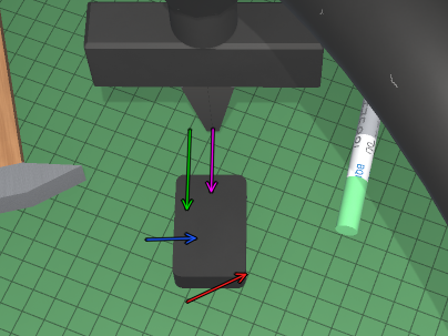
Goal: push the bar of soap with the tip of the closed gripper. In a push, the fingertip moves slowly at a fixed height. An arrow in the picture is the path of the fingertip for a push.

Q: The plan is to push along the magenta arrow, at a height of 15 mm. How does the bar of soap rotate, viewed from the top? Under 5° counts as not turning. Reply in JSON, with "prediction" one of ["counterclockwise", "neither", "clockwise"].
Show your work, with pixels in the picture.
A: The push goes from (213, 128) to (211, 191).
In the picture, it goes mostly down.
The center of mass is at (210, 230).
The push's line passes through the center of mass.
Pushing down, through the center of mass, slides it with almost no turn.
Answer: {"prediction": "neither"}
